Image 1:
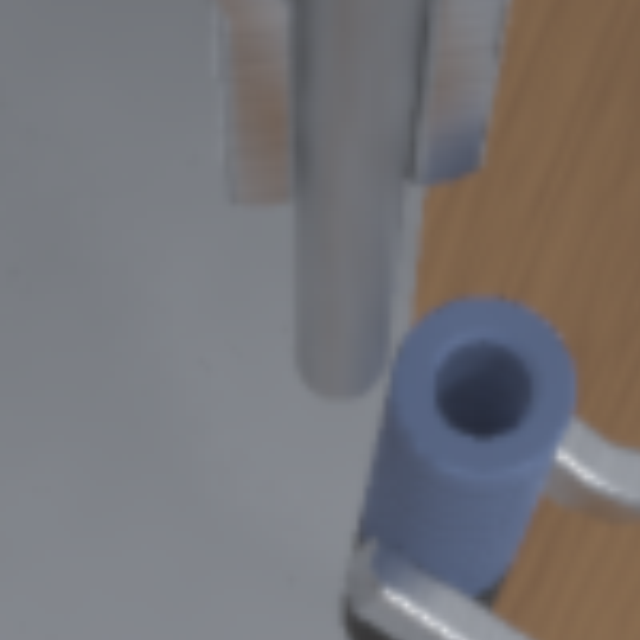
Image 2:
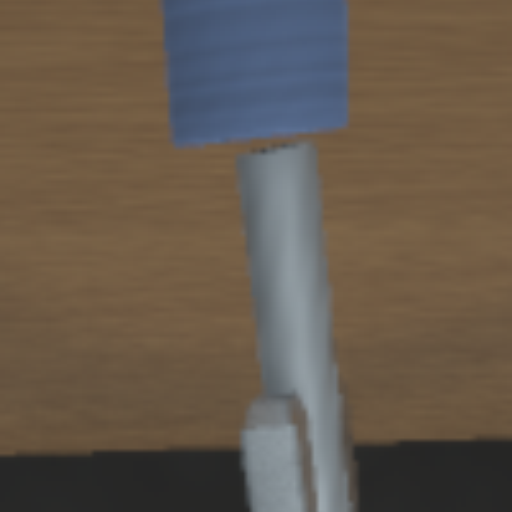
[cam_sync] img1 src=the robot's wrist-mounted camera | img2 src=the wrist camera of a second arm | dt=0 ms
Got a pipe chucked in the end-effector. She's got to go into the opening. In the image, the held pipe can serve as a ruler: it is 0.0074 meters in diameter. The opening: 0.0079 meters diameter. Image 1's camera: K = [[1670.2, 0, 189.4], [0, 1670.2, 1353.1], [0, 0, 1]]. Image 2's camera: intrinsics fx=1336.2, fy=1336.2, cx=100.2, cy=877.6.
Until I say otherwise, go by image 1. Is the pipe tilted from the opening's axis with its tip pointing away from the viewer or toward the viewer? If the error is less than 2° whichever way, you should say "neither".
Away

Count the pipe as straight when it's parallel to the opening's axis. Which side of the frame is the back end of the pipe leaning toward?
Left

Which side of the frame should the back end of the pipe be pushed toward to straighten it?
Right

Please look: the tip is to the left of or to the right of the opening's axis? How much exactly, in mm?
11.6 mm left

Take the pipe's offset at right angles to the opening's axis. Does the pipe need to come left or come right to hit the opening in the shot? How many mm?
Right, 11.6 mm
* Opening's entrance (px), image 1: [484, 384]
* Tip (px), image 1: [341, 353]
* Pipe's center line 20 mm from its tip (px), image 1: [350, 187]
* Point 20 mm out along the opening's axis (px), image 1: [539, 206]
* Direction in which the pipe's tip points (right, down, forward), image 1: [0.06, -0.04, 1.00]
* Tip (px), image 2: [274, 148]
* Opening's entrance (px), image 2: [259, 137]
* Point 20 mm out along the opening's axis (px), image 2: [269, 385]
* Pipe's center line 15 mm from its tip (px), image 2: [293, 319]
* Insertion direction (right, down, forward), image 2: [-0.10, -0.88, -0.47]
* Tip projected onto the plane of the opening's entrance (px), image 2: [274, 137]
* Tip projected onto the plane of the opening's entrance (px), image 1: [340, 360]

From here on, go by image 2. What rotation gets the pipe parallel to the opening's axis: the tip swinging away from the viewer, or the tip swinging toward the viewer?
Away

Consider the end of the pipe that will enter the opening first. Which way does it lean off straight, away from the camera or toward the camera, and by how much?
Toward the camera, 3°
